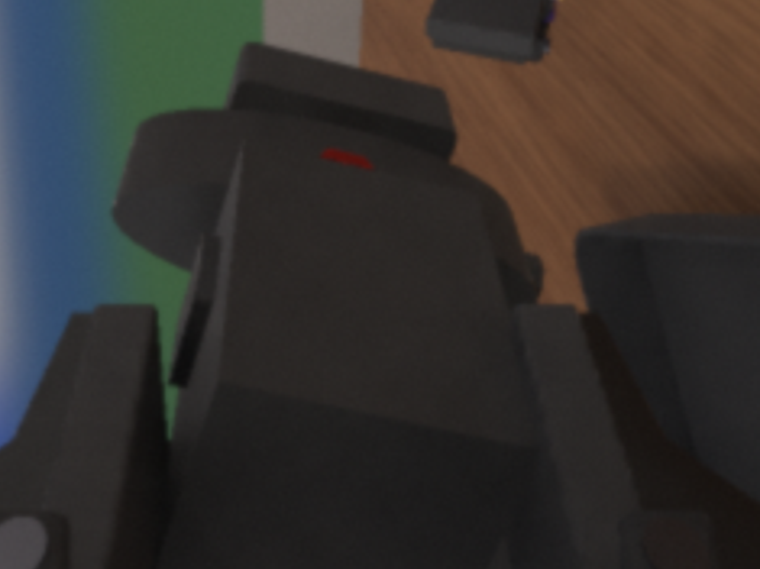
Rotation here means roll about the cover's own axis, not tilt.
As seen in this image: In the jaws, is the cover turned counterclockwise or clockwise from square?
Clockwise
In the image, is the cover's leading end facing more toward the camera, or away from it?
Away
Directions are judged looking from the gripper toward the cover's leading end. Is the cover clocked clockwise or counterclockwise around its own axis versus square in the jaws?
Clockwise
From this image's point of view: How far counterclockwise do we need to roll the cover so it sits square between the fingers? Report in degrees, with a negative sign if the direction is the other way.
16
